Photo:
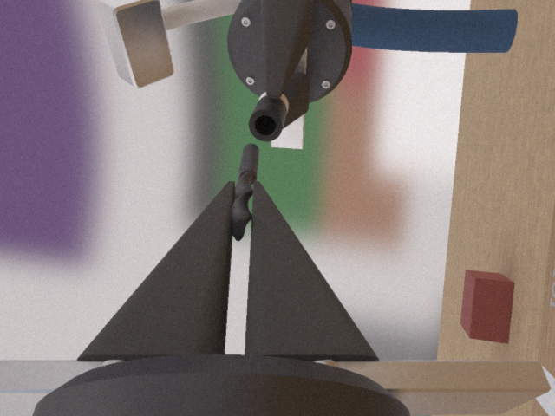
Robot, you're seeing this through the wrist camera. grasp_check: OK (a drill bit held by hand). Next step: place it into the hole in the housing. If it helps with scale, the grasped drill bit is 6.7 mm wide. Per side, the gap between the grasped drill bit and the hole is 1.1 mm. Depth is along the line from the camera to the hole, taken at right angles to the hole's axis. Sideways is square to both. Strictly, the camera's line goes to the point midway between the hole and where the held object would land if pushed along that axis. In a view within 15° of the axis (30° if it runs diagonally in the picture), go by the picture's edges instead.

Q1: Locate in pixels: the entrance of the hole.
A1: (265, 126)

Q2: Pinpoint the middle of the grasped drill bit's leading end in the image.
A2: (251, 150)

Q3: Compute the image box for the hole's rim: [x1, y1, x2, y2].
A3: [255, 115, 275, 135]

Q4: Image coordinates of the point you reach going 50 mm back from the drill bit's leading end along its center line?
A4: (243, 203)

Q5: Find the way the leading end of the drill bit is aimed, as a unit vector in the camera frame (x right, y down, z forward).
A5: [-0.01, -0.45, 0.90]

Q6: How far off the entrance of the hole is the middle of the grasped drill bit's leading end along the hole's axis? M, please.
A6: 0.011 m

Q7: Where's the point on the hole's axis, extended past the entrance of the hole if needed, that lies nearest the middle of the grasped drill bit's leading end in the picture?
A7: (261, 136)

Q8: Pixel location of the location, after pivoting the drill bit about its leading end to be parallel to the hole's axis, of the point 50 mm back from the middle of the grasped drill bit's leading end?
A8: (221, 223)

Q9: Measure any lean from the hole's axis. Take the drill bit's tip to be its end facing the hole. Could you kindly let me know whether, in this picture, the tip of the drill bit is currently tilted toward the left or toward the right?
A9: The tip is tilted toward the left.

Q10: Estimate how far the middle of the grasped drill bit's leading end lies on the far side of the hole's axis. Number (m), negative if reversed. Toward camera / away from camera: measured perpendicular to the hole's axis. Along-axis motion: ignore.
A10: 0.008

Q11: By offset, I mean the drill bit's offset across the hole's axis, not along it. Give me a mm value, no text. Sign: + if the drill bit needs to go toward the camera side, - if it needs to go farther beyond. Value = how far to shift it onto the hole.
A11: 8

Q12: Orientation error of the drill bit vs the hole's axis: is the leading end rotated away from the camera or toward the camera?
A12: away
